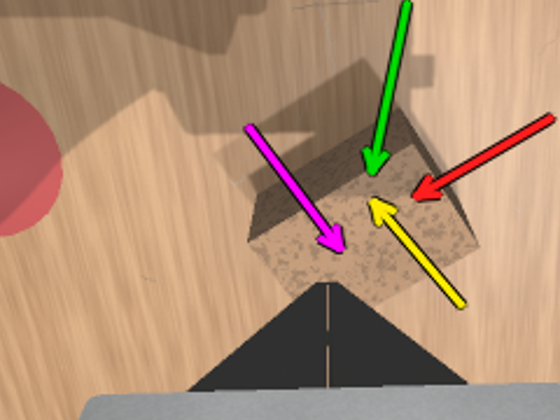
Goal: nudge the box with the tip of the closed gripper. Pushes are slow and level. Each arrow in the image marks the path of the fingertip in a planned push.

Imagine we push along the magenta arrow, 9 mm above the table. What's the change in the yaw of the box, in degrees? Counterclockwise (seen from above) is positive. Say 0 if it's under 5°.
36
